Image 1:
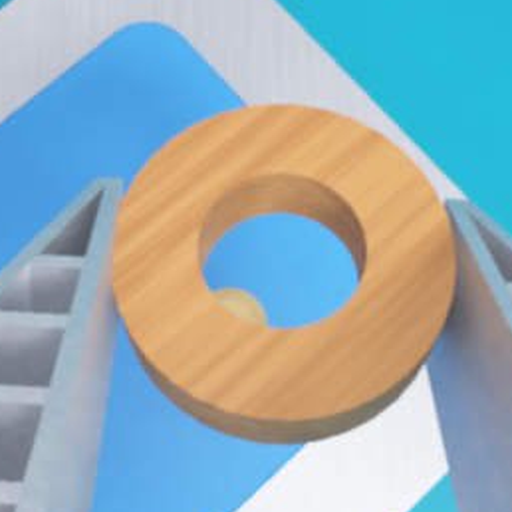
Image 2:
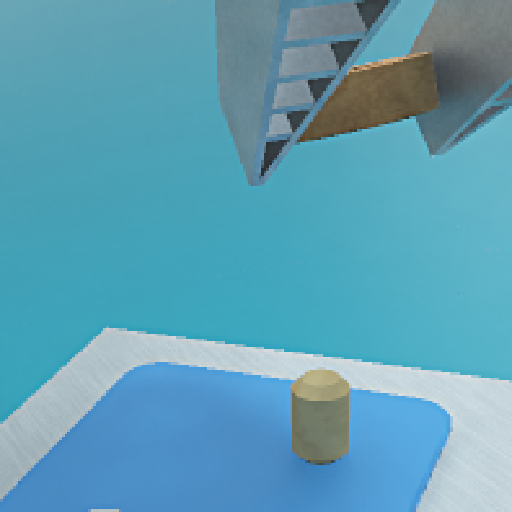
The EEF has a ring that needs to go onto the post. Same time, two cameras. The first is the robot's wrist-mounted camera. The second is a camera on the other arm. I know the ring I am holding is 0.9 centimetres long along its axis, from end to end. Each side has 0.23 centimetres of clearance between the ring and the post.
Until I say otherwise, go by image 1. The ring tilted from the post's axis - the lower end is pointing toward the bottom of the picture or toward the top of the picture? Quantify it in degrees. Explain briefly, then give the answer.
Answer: Lower end at [279, 283]
10 mm back along its center line: [282, 240]
If it were straight, that would be at [288, 268]
The difference has a component of 28.2 px toward the top of the picture
At about 10.91 px/mm, that's 28.2 / 10.91 = 2.6 mm
Its back end leans asin(2.6 / 10) = 15° that way, so its lower end points toward the bottom of the picture
Final answer: down, 15°

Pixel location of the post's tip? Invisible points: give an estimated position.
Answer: [230, 324]

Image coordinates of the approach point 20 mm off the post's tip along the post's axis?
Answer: [234, 309]

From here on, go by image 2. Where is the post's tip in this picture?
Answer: [320, 377]

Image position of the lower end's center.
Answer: [342, 126]

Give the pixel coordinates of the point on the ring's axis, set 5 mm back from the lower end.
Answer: [337, 96]

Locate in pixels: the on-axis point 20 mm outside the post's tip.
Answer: [320, 278]

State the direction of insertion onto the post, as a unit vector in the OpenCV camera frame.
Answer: [0.07, 0.85, 0.52]

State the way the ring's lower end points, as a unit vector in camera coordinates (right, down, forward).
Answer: [0.22, 0.93, 0.31]

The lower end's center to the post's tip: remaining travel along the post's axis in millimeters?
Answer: 46.5 mm

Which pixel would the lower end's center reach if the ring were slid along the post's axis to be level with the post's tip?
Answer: [339, 373]

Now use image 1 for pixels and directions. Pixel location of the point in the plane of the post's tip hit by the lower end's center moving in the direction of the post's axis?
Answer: [256, 327]
